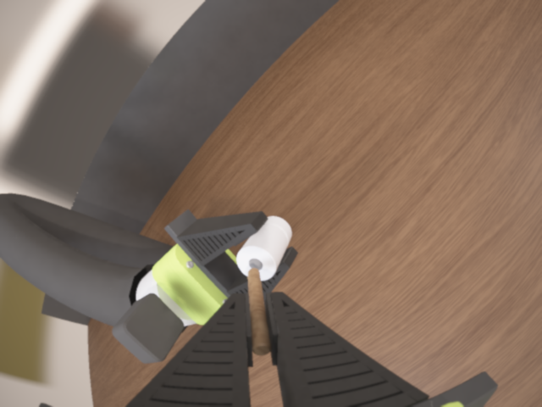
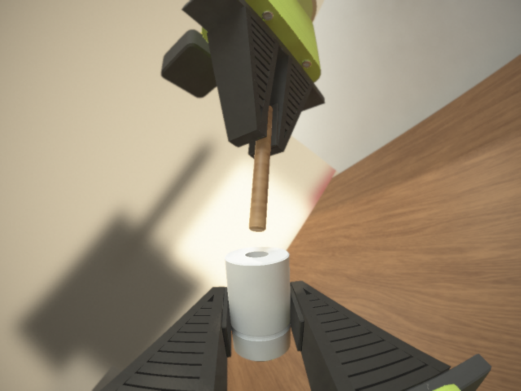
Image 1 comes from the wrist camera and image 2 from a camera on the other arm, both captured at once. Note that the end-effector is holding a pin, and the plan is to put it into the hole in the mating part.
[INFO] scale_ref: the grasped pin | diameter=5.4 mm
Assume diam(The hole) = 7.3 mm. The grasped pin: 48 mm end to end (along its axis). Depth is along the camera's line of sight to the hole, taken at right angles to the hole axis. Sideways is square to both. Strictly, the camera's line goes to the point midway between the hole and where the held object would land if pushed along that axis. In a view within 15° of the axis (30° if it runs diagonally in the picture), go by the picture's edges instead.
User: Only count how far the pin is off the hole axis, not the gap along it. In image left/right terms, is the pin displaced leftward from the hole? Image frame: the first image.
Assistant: No

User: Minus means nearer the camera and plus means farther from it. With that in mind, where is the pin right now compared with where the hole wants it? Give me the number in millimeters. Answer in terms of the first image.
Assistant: -1.3 mm

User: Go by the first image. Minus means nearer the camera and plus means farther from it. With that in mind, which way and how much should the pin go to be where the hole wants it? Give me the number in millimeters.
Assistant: +1.3 mm

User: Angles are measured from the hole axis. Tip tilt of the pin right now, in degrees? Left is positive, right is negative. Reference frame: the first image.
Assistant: +16°

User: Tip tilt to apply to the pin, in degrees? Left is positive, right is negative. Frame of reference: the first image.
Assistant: -16°

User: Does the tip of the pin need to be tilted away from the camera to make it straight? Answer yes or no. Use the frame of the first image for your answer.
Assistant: no
